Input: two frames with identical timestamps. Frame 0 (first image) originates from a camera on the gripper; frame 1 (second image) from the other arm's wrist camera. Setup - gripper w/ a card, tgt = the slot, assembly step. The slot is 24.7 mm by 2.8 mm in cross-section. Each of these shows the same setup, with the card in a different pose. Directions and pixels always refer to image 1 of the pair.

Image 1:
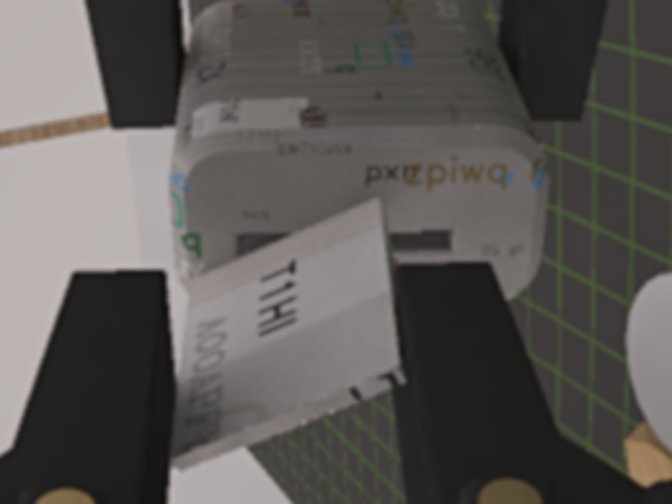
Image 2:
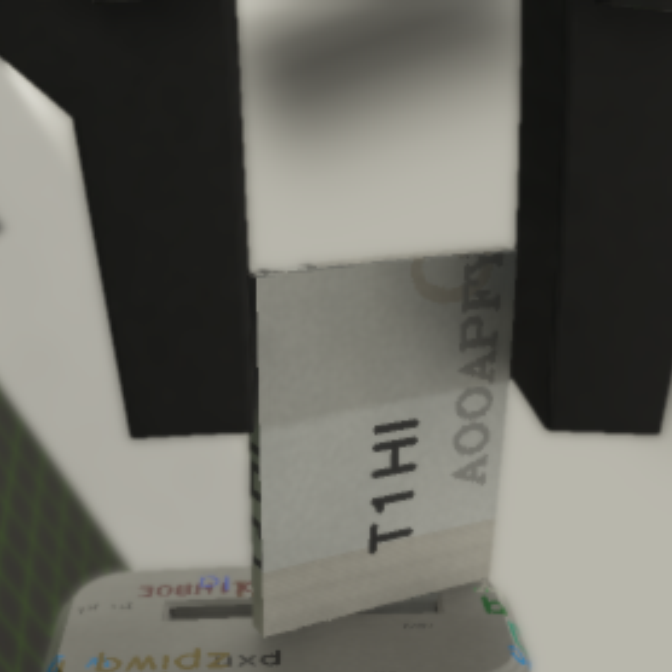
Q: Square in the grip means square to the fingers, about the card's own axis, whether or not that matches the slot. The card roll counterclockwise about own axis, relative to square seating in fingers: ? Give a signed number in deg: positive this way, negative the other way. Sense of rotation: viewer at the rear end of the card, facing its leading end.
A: +26

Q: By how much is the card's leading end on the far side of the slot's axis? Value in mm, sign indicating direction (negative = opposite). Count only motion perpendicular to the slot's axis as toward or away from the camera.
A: -0.7

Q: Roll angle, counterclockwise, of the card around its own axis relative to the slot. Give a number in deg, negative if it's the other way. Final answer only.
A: +26

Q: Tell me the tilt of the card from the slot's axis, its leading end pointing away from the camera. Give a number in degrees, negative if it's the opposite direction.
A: +2

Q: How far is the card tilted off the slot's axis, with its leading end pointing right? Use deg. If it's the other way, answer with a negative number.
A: +1

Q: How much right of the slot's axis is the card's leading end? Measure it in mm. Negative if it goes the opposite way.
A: -6.7

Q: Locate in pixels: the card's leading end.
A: (287, 245)

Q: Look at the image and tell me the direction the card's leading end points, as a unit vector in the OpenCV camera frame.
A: [0.01, -0.55, 0.84]

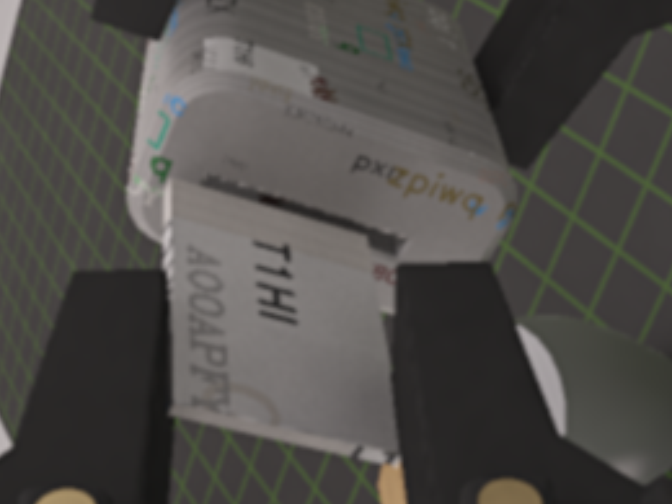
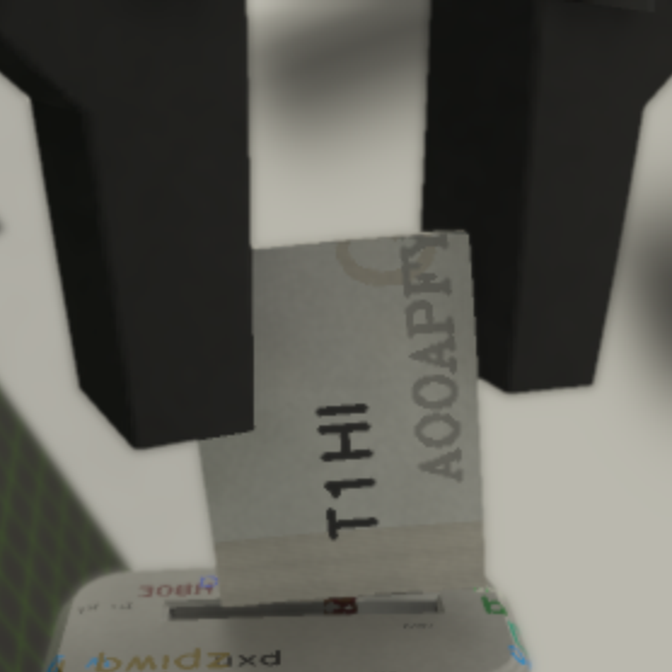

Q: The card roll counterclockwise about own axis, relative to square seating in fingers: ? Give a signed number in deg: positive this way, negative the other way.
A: -26

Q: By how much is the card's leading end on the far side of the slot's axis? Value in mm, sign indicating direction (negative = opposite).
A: -2.0

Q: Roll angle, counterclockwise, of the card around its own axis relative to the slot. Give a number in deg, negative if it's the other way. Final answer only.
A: -2

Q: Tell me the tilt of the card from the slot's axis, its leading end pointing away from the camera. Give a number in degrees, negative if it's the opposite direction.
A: -6

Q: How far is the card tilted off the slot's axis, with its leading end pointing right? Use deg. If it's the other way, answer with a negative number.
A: -2

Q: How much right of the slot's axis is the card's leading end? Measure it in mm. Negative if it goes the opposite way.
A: -4.2

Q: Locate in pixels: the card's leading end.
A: (267, 213)

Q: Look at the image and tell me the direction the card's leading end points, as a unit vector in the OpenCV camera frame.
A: [-0.07, -0.70, 0.71]

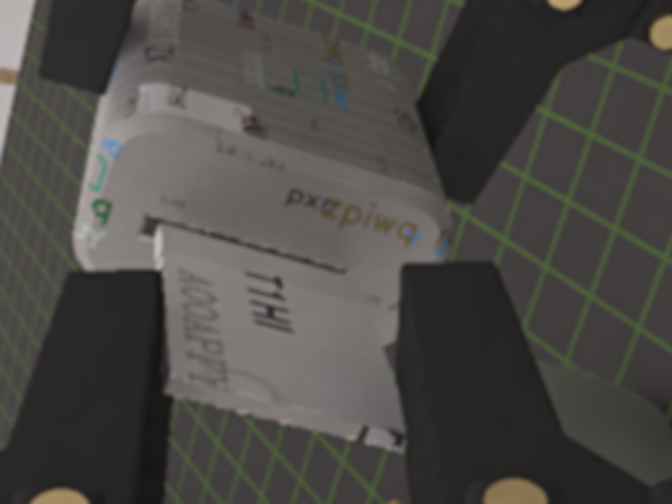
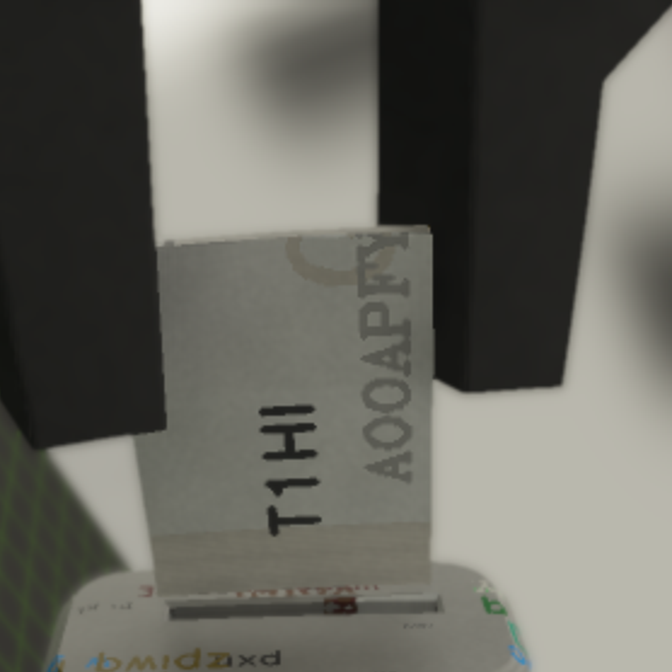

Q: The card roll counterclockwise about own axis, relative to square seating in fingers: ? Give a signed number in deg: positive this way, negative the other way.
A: -22

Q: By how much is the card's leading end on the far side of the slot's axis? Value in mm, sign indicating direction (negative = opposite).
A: -1.6

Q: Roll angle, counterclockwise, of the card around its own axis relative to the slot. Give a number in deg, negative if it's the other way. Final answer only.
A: -1

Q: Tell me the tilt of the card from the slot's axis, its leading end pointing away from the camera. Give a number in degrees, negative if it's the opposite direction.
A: +5

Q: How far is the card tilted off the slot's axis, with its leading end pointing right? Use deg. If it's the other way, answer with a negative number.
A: -4

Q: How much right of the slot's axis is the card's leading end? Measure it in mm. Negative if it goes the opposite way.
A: +1.4

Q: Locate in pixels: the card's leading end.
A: (257, 258)

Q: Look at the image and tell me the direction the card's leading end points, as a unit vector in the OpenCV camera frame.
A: [-0.11, -0.48, 0.87]

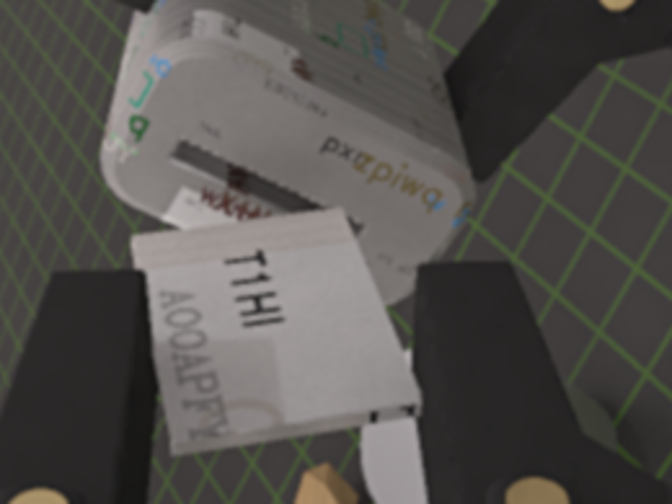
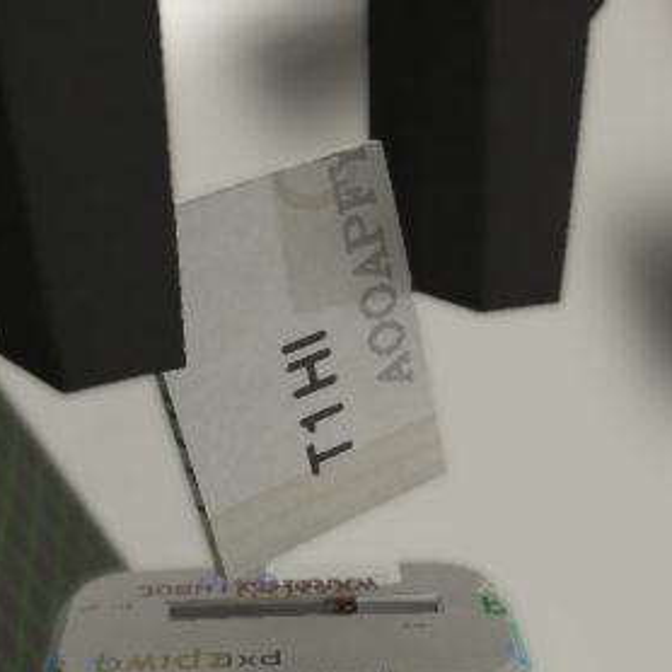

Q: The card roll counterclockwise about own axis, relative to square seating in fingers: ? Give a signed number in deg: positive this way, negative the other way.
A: 0

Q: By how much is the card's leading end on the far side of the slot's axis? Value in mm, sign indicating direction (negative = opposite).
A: 0.0

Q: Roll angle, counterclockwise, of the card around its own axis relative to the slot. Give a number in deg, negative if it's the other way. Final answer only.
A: +31

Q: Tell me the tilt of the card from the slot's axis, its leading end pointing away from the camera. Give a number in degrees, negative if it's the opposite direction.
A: -4

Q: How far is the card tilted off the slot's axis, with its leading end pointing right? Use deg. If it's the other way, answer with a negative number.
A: -11

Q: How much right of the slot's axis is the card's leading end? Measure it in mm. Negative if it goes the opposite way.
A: -3.7

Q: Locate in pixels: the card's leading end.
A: (237, 228)

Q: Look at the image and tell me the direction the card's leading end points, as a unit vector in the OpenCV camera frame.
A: [-0.20, -0.63, 0.75]

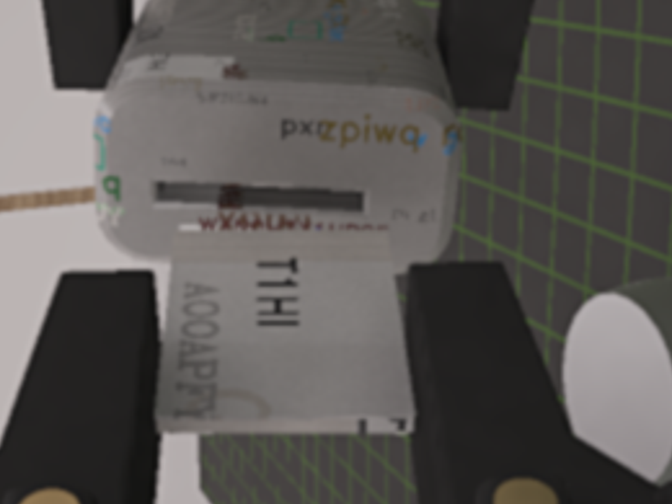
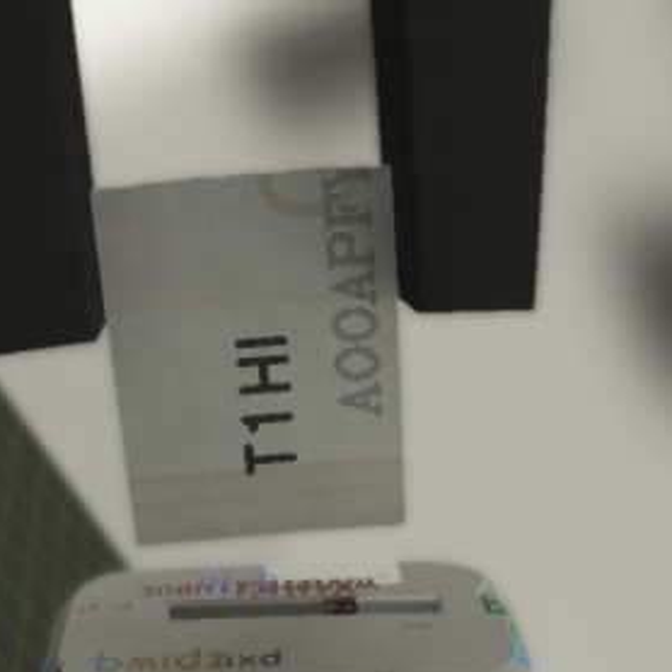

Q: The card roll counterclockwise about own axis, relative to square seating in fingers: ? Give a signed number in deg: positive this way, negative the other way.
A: -1

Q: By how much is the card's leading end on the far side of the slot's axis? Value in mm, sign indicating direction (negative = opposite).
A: +1.3

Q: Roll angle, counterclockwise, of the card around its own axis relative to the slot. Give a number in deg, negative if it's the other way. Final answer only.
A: +2

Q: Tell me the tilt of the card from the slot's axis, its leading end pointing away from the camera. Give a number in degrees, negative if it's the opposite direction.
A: -6

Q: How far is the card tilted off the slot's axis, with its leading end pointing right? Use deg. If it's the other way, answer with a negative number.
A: -3

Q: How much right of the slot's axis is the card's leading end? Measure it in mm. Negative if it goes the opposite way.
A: +2.7

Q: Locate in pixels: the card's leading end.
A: (280, 236)

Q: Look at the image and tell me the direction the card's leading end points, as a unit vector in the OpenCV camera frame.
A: [-0.01, -0.59, 0.81]
